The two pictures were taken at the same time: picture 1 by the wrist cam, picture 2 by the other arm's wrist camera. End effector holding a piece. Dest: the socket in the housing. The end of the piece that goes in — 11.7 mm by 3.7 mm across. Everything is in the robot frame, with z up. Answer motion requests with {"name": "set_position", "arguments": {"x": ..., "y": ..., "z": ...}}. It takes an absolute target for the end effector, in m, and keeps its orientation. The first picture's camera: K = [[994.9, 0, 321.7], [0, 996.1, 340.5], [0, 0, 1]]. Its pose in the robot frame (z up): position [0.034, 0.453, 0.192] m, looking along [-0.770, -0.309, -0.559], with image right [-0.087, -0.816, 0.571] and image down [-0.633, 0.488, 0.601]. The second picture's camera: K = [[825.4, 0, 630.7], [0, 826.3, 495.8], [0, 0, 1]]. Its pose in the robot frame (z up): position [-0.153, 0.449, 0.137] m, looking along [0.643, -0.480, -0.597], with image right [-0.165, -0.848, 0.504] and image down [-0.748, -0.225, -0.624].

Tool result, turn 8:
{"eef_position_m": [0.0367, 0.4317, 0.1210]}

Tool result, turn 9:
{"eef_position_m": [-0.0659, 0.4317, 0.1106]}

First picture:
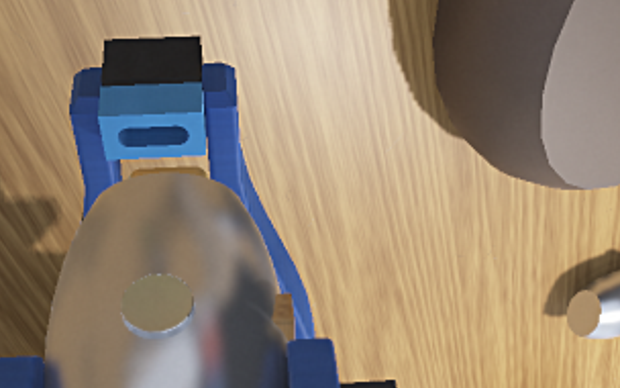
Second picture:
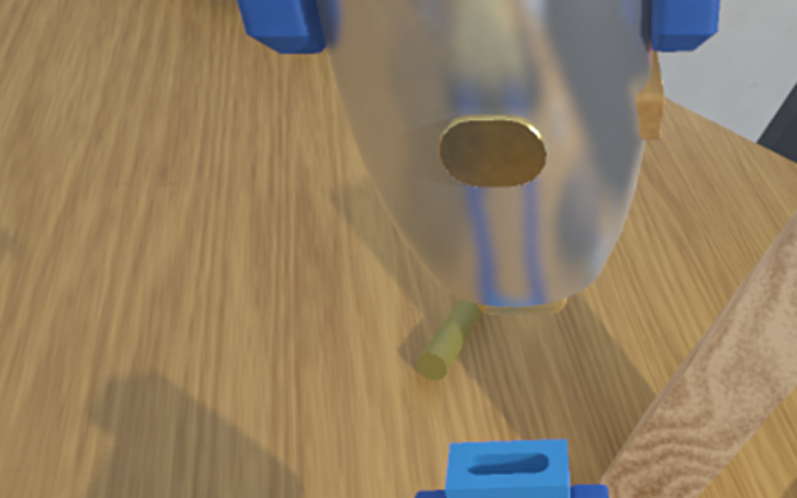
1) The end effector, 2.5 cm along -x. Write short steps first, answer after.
Now at [-0.0659, 0.4317, 0.1106]
Move by [-0.0250, 0.0000, 0.0000]
x: -0.0659 - 0.0250 = -0.0909
y: 0.4317 + 0.0000 = 0.4317
z: 0.1106 + 0.0000 = 0.1106
Answer: {"name": "set_position", "arguments": {"x": -0.0909, "y": 0.4317, "z": 0.1106}}
